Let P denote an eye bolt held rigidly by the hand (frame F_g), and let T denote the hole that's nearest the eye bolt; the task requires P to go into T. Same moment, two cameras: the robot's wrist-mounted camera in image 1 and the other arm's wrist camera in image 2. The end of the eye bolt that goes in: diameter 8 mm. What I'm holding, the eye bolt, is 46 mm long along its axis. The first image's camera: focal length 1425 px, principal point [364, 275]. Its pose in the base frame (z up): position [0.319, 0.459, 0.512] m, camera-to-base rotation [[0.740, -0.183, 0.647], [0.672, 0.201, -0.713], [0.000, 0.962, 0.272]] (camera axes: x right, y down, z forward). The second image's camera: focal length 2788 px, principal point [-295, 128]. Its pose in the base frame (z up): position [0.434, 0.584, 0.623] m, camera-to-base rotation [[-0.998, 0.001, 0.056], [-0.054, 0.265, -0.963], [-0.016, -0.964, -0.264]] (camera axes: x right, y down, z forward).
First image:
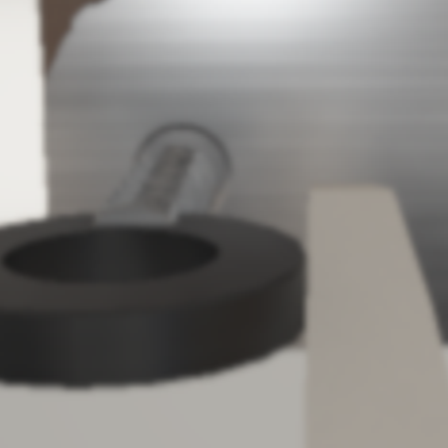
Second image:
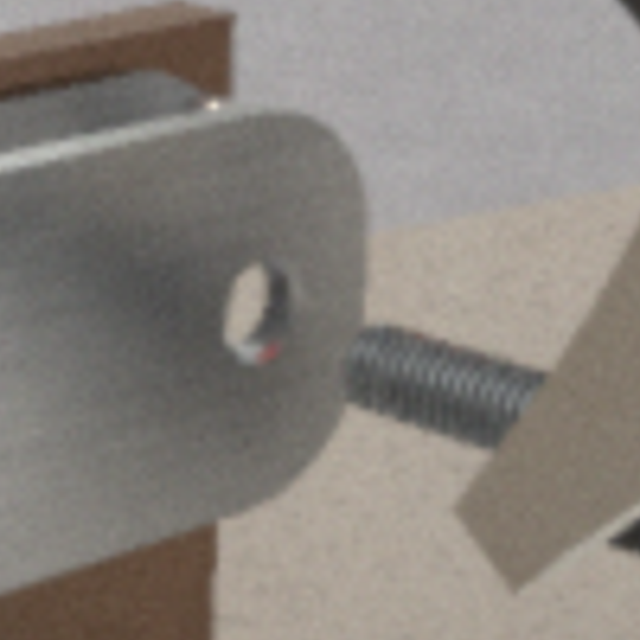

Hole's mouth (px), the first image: [182, 173]
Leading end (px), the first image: [175, 186]
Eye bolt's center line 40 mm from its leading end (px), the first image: [93, 322]
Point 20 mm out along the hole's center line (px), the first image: [171, 221]
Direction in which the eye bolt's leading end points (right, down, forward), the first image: [0.00, -0.27, 0.96]
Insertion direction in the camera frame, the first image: [-0.08, -0.27, 0.96]
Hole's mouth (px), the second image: [263, 311]
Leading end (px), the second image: [368, 364]
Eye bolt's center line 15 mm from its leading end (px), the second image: [517, 411]
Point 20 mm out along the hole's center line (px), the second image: [437, 373]
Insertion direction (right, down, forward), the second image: [-0.57, -0.21, 0.80]
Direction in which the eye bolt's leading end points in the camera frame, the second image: [-0.63, -0.20, 0.75]
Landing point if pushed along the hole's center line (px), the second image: [263, 325]
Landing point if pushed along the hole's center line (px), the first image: [181, 160]
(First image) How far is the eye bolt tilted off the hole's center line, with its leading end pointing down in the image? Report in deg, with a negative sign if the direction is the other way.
0
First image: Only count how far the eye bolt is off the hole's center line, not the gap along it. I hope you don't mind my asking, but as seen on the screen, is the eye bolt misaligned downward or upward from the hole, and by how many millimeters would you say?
Upward, 1.4 mm
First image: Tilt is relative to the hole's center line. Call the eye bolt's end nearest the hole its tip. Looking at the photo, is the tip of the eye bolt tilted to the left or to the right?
To the right.
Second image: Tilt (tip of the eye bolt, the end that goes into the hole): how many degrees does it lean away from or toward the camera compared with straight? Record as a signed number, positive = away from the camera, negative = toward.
-4°
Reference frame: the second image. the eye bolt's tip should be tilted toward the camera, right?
no
